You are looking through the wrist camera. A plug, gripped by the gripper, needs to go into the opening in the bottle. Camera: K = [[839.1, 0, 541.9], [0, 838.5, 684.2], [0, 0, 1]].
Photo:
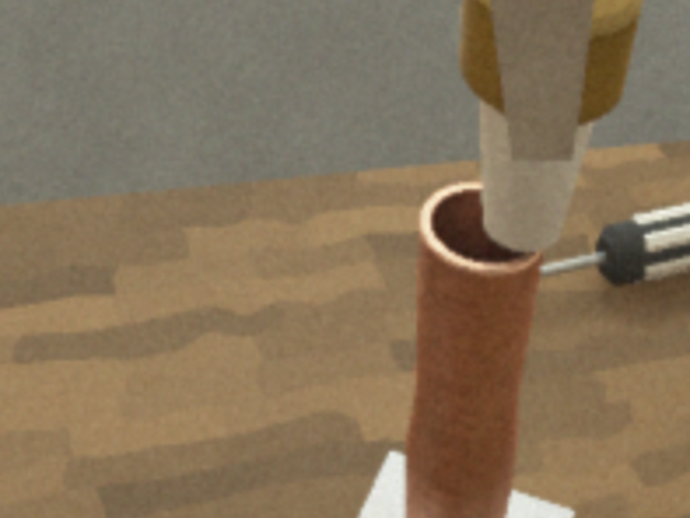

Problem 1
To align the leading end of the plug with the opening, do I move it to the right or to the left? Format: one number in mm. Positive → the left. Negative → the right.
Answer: 5.2
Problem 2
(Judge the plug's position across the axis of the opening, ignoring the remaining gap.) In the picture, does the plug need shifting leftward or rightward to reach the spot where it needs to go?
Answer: It needs shifting leftward.
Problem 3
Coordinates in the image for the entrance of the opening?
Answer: (483,225)
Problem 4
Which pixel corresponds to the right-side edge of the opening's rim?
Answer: (535,234)
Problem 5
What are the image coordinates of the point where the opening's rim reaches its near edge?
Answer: (478,262)
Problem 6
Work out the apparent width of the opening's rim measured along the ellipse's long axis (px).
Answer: 107
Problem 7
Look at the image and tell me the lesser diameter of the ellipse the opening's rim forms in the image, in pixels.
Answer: 73
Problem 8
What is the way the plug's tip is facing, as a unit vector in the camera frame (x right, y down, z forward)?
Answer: [-0.14, 0.41, 0.90]
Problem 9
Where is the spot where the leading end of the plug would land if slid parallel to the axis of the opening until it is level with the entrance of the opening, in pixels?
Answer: (521,229)
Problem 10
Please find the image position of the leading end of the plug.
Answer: (522,224)
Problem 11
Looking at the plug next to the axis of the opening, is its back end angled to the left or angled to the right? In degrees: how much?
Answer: 0 deg
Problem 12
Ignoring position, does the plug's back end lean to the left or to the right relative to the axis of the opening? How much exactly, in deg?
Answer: 0 deg
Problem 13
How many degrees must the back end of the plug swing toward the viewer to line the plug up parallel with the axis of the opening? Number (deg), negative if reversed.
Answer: 1
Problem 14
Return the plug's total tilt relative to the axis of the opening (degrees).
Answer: 1
